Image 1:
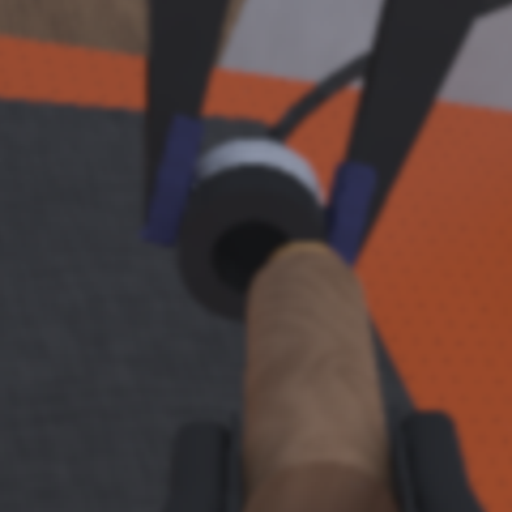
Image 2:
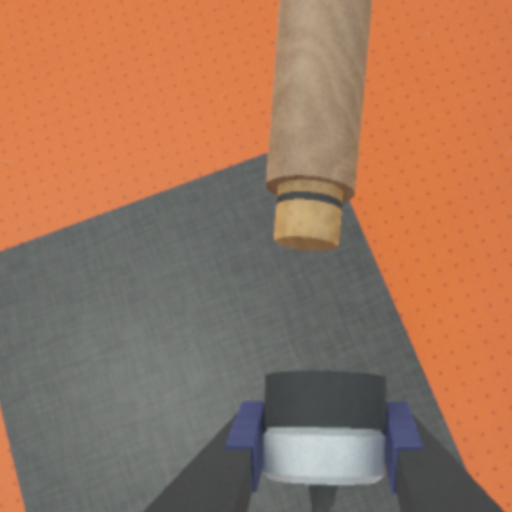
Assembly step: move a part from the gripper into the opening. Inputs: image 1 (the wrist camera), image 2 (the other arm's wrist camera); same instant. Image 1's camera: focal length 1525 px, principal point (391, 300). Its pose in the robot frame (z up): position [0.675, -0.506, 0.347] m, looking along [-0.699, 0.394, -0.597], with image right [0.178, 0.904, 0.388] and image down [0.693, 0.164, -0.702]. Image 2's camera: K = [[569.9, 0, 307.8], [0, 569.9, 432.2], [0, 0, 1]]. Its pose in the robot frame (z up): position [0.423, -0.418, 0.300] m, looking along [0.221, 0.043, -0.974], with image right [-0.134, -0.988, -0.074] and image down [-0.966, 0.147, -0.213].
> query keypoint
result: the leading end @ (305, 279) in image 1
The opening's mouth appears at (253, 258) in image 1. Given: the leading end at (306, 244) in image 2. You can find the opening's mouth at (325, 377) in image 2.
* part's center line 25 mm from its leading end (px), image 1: (309, 339)
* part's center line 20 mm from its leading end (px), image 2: (314, 146)
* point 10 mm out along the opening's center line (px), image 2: (326, 335)
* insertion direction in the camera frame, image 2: [-0.03, 1.00, -0.01]
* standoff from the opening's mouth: 27.2 mm
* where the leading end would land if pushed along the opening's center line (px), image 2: (302, 371)
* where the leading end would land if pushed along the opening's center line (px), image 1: (298, 208)

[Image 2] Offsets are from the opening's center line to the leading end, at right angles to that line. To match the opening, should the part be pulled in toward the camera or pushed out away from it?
Pushed out

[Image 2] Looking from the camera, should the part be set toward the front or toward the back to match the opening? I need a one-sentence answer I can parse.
It should be set toward the back.

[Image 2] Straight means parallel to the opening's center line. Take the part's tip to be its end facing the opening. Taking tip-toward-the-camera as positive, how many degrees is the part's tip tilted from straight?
-7 degrees

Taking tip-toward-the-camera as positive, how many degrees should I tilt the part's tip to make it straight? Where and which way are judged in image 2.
7 degrees

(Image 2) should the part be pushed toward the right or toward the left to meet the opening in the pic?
toward the right

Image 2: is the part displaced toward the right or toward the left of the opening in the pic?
toward the left

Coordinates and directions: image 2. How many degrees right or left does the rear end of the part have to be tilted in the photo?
3° left.

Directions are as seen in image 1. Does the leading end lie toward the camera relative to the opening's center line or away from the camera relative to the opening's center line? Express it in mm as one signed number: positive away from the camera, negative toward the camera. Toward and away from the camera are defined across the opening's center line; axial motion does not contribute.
-9.8

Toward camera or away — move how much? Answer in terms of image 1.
9.8 mm away from the camera.

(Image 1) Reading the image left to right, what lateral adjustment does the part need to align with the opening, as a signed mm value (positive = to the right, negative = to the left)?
-8.9 mm
